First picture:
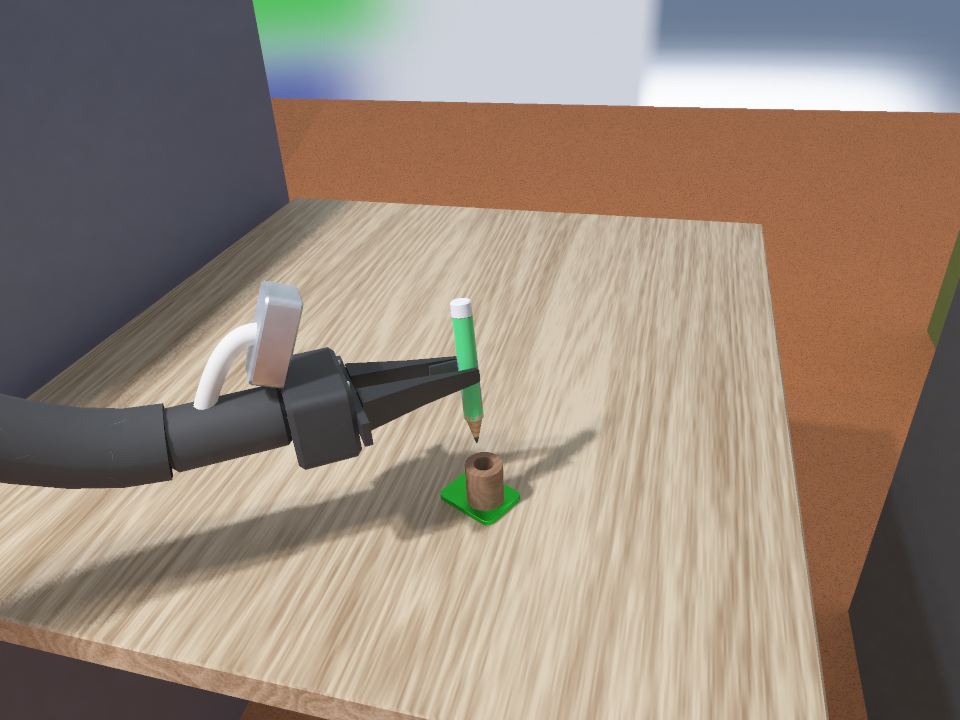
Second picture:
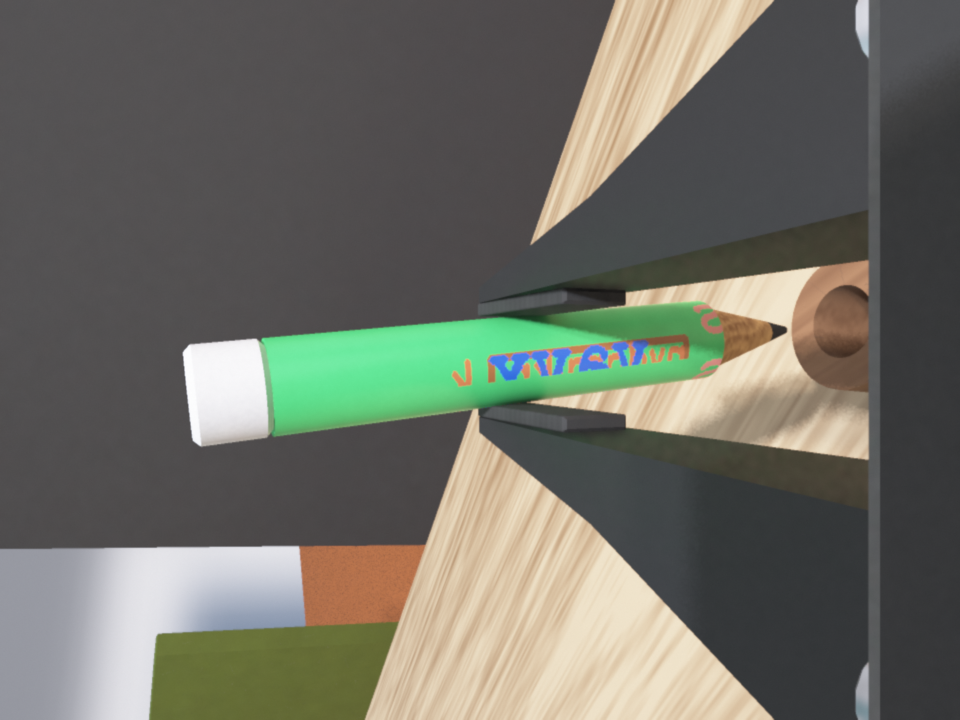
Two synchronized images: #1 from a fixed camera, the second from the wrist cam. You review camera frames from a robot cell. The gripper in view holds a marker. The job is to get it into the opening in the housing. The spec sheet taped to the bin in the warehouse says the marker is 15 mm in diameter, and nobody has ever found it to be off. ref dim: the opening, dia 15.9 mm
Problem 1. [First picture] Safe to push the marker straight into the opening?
No. Swing the marker's back end 3° right and 10° towards the camera, pivoting on its leading end. Move the marker 4.4 mm right and 2.6 mm towards the camera. Then guide it straight in.
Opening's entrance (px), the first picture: x=483, y=463
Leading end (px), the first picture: x=476, y=442
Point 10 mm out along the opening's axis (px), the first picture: x=483, y=453
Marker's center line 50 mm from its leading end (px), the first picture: x=469, y=382
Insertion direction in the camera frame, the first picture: [0.04, 0.85, 0.53]
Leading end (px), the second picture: x=784, y=329
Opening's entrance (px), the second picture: x=842, y=321
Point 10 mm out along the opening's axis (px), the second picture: x=807, y=316
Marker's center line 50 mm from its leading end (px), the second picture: x=567, y=354
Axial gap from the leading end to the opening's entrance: 19.0 mm
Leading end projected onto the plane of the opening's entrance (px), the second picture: x=854, y=338
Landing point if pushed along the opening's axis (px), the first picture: x=478, y=461
